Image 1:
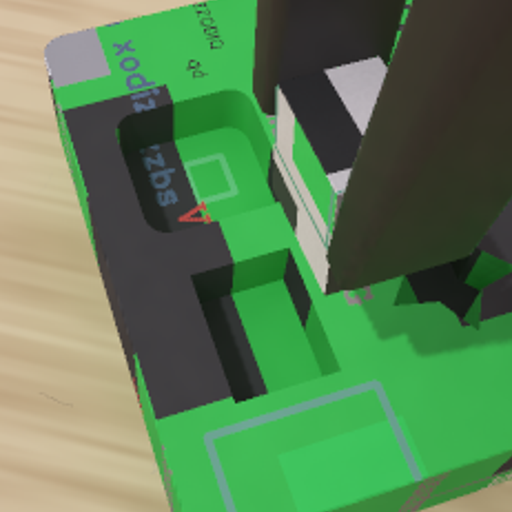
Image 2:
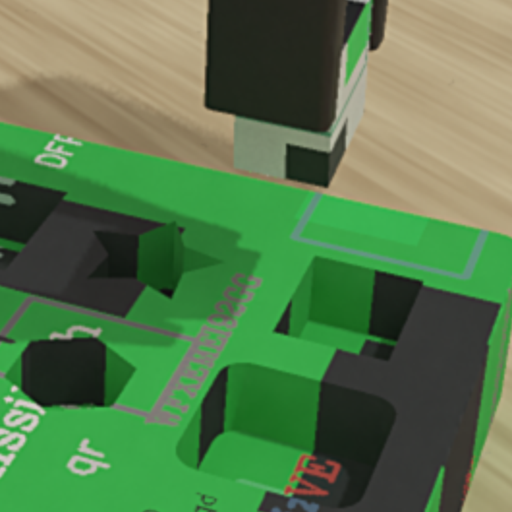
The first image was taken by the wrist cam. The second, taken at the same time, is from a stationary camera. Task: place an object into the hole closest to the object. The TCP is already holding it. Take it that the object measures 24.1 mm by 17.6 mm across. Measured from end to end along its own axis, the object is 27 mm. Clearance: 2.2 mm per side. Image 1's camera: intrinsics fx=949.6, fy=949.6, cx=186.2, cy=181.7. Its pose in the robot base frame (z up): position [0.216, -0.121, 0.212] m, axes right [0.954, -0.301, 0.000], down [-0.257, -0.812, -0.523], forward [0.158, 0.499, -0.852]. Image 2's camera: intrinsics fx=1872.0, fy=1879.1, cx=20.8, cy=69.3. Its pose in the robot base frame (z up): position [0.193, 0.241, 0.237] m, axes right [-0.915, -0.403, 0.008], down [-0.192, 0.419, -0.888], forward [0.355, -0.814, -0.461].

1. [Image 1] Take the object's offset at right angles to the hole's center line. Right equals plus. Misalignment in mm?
11 mm

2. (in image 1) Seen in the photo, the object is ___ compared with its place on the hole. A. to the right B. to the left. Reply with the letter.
A

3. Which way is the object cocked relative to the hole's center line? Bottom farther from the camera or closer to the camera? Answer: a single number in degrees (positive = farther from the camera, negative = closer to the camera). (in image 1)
-7

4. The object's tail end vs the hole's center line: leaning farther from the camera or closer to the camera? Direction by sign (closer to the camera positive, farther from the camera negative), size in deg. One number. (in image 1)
-7

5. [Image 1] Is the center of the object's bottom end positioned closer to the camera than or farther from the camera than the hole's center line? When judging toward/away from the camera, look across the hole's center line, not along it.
Farther

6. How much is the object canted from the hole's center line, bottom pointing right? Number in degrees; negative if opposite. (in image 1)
5

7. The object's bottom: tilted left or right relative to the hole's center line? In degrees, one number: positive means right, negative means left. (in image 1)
5
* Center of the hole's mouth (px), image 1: x=263, y=321
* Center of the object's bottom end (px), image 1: x=344, y=226
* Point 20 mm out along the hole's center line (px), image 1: x=271, y=278
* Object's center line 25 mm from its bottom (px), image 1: x=358, y=128
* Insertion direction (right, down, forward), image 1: [0.00, 0.52, 0.85]
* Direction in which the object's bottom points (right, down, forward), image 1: [0.05, 0.63, 0.77]
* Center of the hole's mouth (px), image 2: x=349, y=306
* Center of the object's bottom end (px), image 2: x=299, y=140
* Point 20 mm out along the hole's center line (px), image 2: x=359, y=215
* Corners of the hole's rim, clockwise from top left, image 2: x=314, y=255, x=424, y=280, x=388, y=361, x=272, y=332
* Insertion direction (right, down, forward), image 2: [-0.01, 0.89, 0.46]
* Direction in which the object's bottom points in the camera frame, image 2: [0.05, 0.82, 0.57]
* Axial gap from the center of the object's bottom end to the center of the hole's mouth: 33 mm
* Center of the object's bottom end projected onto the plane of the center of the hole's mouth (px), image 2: x=286, y=290
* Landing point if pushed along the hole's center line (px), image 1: x=321, y=305
